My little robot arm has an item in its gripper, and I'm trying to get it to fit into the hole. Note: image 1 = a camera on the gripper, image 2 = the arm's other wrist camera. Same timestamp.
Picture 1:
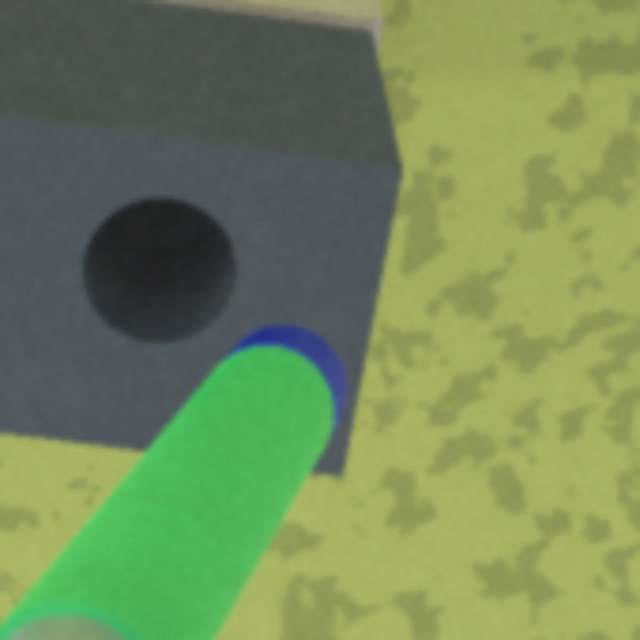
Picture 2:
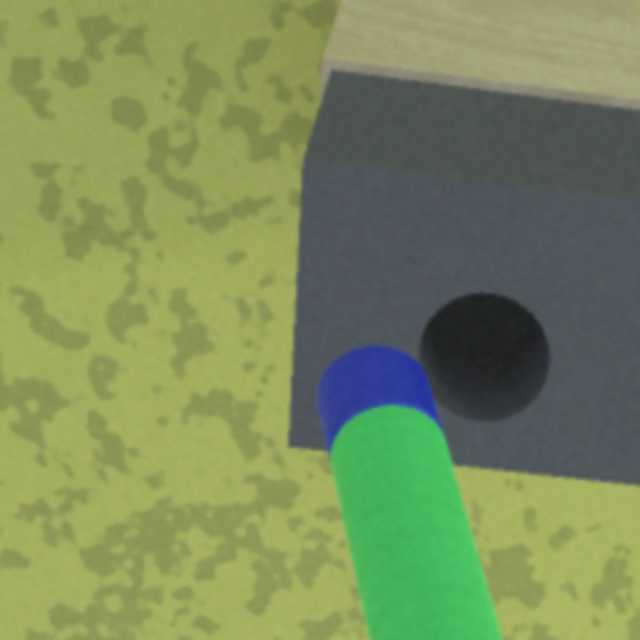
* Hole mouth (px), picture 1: (159, 271)
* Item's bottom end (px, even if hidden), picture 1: (284, 386)
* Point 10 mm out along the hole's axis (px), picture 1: (159, 314)
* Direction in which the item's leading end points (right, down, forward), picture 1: [0.21, -0.31, 0.93]
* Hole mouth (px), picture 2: (484, 358)
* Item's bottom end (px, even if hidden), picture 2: (371, 390)
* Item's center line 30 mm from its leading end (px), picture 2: (421, 585)
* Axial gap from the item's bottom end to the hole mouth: 17.7 mm
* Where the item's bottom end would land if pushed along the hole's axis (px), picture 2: (380, 329)
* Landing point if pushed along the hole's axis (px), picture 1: (276, 305)
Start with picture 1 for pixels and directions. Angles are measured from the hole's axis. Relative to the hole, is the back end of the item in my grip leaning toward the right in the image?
No
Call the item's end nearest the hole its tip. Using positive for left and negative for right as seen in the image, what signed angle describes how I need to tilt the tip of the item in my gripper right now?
9°
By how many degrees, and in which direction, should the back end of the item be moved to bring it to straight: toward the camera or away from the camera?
14°, away from the camera
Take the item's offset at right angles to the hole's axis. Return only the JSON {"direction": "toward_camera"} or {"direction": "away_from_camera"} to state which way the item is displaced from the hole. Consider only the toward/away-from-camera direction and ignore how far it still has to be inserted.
{"direction": "away_from_camera"}
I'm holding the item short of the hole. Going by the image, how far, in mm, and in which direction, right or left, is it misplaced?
10.1 mm, right
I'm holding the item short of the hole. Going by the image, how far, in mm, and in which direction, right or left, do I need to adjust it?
10.1 mm, left
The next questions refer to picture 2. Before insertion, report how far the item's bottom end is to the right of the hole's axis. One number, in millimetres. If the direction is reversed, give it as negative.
-10.7
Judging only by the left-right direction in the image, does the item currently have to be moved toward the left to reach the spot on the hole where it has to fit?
No
